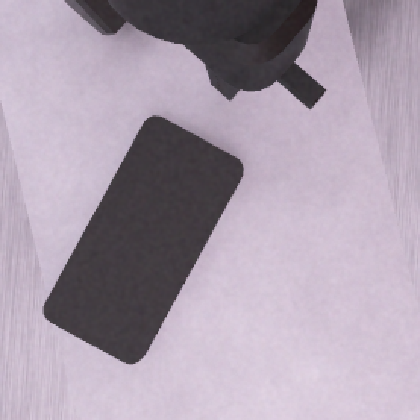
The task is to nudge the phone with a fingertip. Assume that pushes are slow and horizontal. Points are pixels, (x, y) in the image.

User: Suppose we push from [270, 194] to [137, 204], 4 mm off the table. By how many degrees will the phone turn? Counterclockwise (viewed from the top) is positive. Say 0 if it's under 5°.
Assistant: 35
